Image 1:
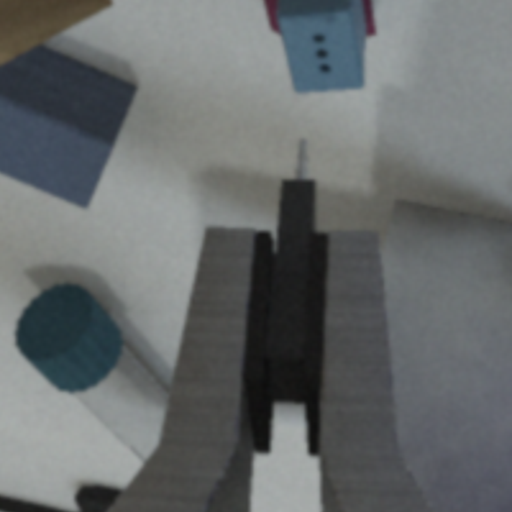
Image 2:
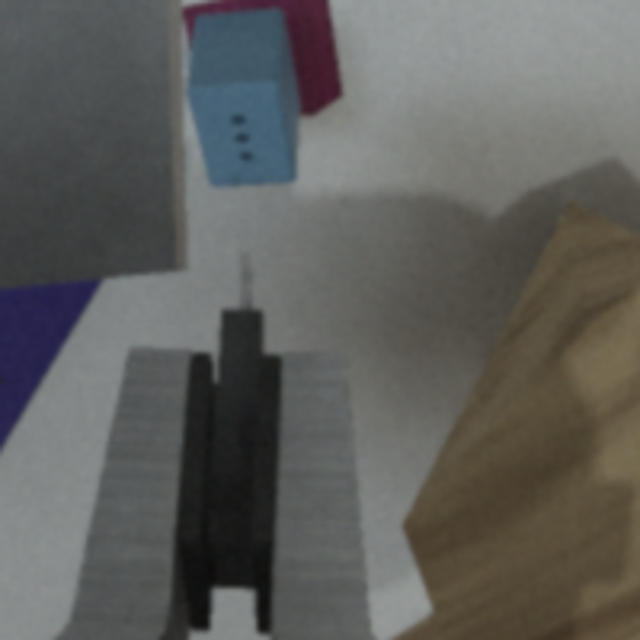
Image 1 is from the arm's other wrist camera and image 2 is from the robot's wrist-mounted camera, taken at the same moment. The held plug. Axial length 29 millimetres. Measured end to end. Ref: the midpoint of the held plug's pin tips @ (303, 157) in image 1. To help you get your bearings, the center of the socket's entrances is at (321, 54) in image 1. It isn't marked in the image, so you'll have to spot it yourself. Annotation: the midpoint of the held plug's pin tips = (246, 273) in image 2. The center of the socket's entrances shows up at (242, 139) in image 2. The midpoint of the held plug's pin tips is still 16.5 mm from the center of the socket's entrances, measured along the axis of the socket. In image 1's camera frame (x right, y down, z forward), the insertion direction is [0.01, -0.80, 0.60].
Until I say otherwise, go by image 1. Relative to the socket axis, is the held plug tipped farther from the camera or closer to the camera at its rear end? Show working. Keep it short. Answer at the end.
If it were straight, the held plug would be seen about 50° from end-on
It's seen about 48° from end-on
Its rear end leans 50 - 48 = 2° closer to the camera, so its leading end points farther from the camera
Answer: Closer
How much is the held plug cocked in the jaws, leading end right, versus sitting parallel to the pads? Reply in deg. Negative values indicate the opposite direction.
1
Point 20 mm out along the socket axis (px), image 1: (314, 184)
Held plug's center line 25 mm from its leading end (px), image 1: (288, 347)
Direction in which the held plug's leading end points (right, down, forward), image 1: [0.02, -0.77, 0.64]
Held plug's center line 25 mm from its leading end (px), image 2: (235, 523)
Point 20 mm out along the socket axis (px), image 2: (230, 301)
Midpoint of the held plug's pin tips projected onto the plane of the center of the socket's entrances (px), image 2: (256, 142)
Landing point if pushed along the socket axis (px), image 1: (311, 51)
